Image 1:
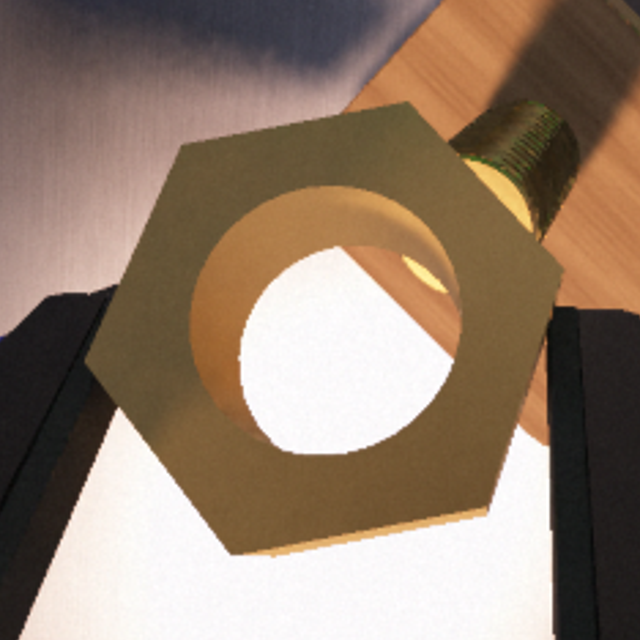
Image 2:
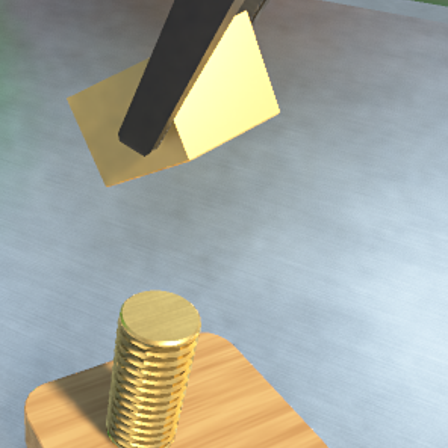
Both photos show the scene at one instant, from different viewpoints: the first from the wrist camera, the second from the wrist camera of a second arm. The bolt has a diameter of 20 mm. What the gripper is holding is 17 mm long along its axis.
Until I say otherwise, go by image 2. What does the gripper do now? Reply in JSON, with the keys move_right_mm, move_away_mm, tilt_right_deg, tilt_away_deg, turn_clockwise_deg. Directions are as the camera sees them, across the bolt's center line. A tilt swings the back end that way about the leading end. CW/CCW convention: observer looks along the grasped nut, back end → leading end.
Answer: {"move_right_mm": 0.2, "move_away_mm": 0.0, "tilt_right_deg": 31, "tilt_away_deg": -16, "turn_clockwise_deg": 0}

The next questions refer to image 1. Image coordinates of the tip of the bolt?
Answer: (462, 228)

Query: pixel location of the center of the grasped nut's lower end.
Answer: (352, 355)

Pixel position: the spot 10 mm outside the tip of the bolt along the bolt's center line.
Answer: (443, 251)

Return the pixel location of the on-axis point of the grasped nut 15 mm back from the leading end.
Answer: (328, 320)

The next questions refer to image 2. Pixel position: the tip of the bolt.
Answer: (160, 315)

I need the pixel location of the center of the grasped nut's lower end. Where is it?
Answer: (189, 144)

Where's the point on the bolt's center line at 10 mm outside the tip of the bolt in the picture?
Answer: (166, 282)

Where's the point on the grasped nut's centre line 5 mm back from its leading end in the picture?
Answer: (179, 119)

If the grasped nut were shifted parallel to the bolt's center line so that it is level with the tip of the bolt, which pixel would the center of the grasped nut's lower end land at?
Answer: (159, 314)

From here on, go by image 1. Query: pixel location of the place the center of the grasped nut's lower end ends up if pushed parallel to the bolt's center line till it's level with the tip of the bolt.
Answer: (462, 226)
